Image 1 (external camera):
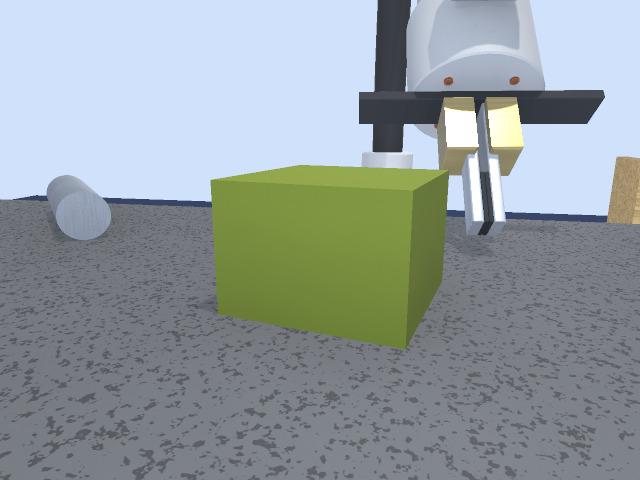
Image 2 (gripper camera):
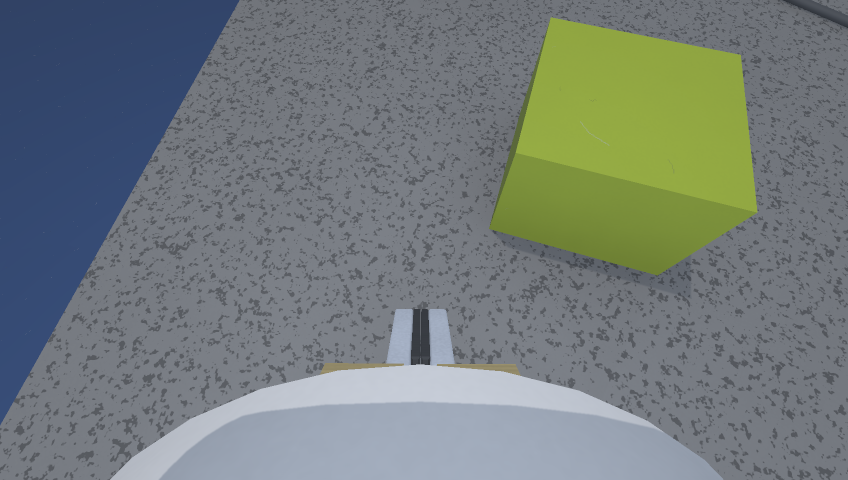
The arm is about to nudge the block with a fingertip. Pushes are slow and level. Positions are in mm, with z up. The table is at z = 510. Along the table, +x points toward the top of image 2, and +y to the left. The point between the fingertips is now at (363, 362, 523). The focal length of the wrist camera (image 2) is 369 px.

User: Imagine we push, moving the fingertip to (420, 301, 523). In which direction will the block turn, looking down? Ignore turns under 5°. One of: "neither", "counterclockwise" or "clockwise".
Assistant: neither

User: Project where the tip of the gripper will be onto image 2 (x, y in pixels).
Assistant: (580, 183)

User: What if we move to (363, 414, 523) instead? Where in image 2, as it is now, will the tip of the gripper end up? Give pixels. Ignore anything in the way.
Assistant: (251, 331)
